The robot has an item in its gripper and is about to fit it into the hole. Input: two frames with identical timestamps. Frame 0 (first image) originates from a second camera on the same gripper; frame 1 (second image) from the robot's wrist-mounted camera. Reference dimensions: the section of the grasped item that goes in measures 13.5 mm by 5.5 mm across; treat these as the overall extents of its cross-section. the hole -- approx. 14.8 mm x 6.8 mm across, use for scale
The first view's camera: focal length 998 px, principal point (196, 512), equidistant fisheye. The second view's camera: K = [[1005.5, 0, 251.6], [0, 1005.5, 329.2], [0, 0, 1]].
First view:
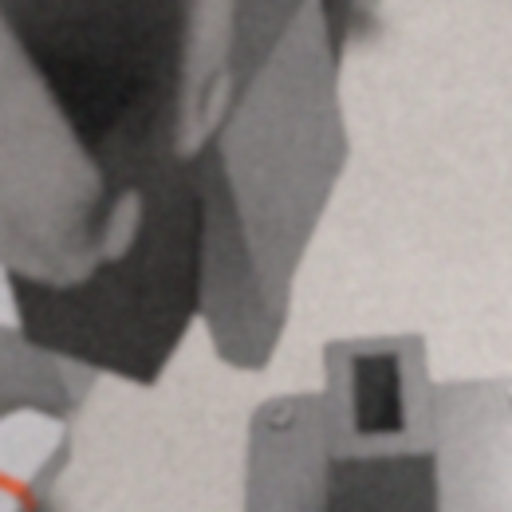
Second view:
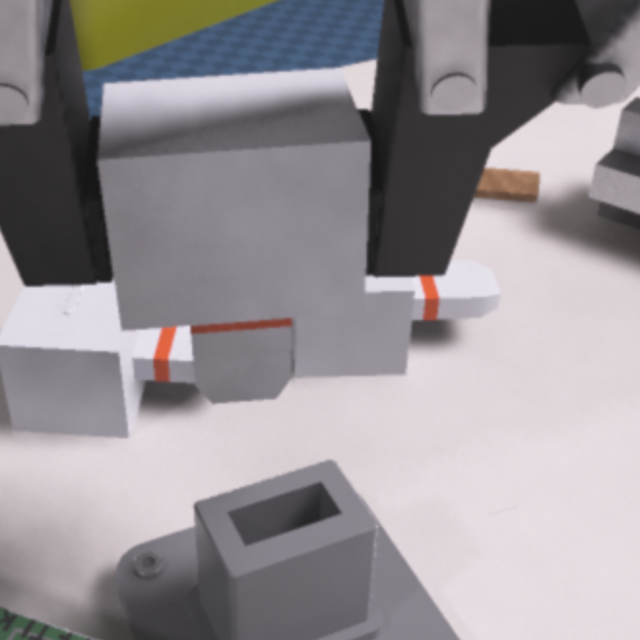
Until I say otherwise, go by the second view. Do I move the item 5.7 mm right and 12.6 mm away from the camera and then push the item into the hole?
No. That move goes the wrong way. Roll the item 18.0 degrees counterclockwise, as seen from its top. Shift the item 5.7 mm right and 12.6 mm toward the camera. Then slide it straight in.
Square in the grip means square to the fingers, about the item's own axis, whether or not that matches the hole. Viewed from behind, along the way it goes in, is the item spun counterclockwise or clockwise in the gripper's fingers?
counterclockwise
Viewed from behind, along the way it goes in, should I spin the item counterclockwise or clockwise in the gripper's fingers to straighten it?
clockwise
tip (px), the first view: (263, 345)
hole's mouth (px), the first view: (377, 392)
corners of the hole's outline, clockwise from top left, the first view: (351, 355), (398, 351), (405, 432), (354, 435)
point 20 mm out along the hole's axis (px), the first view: (363, 283)
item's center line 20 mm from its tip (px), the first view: (227, 227)
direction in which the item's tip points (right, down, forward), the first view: [0.25, 0.56, 0.79]
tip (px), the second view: (243, 393)
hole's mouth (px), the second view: (284, 512)
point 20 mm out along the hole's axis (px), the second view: (285, 407)
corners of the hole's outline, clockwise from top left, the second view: (226, 511), (321, 481), (342, 513), (245, 546)
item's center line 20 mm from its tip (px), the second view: (237, 276)
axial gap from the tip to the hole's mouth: 11.3 mm
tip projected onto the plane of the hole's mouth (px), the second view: (244, 449)
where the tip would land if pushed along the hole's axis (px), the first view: (276, 402)
